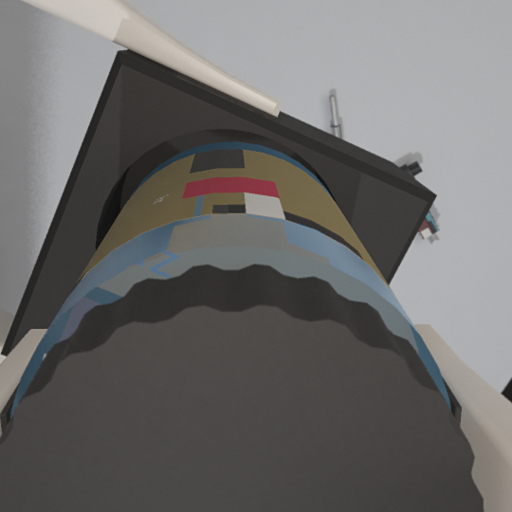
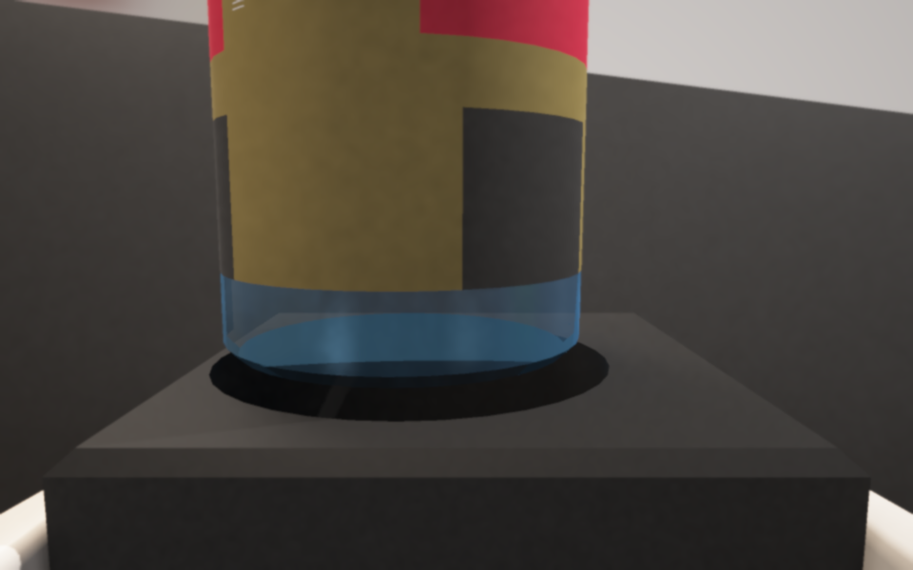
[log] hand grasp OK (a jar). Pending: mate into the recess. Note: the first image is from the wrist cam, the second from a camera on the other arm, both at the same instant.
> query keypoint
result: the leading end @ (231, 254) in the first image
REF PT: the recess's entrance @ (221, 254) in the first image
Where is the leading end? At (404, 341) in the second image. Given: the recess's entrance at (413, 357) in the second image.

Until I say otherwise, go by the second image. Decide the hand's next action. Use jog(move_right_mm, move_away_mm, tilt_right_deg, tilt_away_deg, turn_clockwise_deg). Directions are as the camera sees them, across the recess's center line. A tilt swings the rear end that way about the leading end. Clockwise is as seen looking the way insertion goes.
jog(1.3, -2.1, 0, 0, 0)
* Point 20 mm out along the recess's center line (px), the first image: (221, 282)
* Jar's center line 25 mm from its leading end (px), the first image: (231, 292)
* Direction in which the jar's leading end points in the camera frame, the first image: [-0.02, -0.27, 0.96]
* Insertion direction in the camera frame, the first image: [-0.03, -0.27, 0.96]
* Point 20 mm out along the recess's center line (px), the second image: (411, 232)
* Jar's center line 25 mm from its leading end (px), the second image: (403, 187)
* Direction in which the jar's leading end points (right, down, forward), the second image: [0.00, 0.99, 0.14]
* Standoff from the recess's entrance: 2.1 mm
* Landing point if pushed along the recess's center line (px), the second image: (405, 354)
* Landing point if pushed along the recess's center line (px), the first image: (231, 251)
